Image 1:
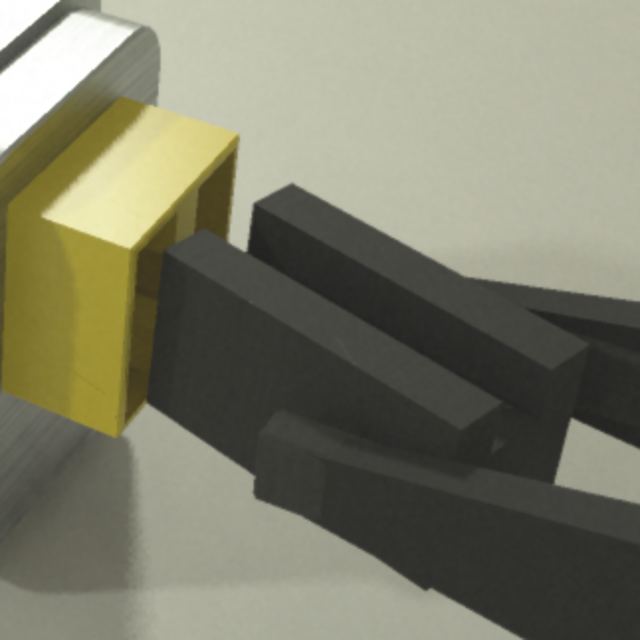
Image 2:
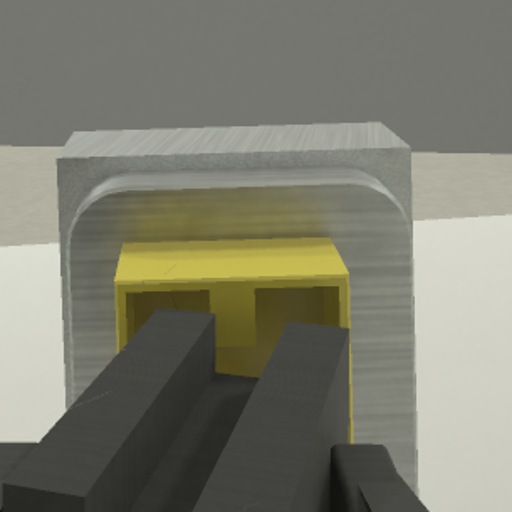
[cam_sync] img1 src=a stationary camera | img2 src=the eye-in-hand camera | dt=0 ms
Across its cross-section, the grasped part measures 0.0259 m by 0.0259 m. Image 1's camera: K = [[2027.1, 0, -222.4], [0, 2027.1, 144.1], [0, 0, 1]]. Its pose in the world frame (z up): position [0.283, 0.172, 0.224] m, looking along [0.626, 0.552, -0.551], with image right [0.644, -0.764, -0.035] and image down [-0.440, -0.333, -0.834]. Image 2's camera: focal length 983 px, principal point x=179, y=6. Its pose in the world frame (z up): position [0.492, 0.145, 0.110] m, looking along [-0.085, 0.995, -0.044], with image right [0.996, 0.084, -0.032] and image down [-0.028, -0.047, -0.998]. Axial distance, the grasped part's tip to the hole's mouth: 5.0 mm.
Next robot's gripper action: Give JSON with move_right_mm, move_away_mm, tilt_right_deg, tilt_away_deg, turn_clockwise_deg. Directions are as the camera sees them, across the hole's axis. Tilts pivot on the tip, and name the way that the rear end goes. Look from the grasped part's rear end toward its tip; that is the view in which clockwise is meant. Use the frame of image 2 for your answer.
{"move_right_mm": -1.8, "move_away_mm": -0.5, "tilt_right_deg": 16, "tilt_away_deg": 2, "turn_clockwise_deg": -2}
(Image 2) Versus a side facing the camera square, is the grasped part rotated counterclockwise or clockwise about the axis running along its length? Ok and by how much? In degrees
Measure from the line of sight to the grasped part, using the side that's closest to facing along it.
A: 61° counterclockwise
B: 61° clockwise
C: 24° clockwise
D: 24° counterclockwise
D
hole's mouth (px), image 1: x=180, y=285
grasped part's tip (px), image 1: x=218, y=292
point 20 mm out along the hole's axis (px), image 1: x=316, y=335
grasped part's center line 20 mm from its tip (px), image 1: x=334, y=362
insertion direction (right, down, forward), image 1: [-0.81, -0.30, 0.50]
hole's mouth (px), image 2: x=235, y=394
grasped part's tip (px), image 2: x=251, y=412
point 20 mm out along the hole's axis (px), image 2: x=243, y=468
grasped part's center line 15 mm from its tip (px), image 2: x=223, y=469
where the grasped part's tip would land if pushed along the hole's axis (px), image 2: x=248, y=396
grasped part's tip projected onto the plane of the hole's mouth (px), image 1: x=186, y=280
